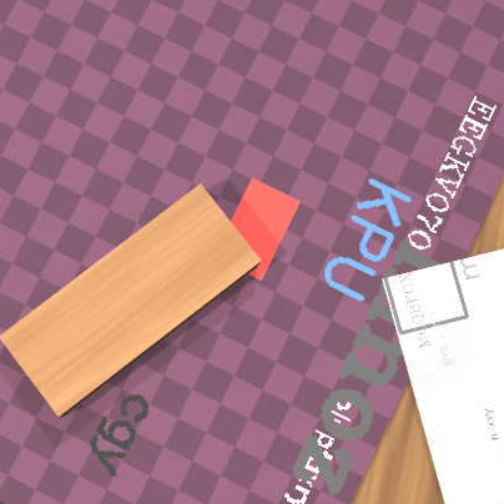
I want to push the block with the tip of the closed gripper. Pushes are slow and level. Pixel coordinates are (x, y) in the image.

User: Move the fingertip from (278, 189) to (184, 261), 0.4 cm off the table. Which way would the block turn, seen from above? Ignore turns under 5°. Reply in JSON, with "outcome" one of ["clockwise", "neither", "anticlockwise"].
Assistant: {"outcome": "neither"}
